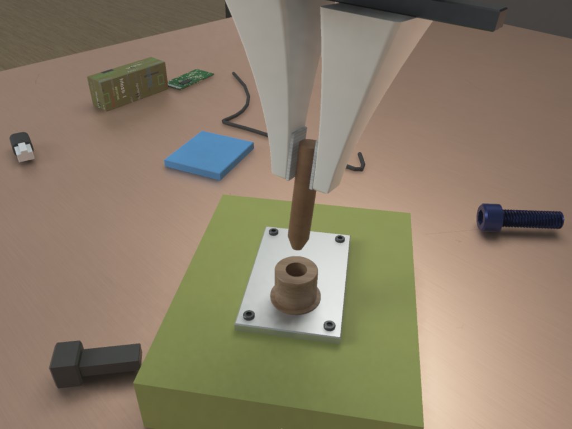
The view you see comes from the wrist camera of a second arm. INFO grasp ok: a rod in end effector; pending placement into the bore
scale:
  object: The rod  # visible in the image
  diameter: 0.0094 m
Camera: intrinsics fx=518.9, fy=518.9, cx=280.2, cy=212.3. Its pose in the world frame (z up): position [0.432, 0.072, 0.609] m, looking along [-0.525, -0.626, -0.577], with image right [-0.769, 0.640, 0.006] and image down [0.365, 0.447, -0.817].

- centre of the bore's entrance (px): [296, 269]
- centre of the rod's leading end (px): [297, 247]
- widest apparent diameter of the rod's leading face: 11 px
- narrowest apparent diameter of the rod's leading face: 6 px
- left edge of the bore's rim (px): [285, 269]
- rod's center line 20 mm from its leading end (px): [302, 207]
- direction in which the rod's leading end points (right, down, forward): [-0.10, 0.86, 0.50]
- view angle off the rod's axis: 56°
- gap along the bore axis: 12.7 mm
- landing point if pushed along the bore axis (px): [296, 269]
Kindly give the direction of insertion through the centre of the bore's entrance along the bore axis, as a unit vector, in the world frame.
[0.00, 0.00, -1.00]
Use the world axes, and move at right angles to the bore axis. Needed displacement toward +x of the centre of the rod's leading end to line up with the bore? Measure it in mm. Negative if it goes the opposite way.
0.0
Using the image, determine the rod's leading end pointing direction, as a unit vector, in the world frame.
[0.13, 0.01, -0.99]
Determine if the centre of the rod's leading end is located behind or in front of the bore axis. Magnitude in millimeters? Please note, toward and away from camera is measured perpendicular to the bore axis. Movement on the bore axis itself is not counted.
0.0 mm
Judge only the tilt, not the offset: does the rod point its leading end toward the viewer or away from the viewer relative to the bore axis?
toward
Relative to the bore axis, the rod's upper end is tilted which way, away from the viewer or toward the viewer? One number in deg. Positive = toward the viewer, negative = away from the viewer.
-5
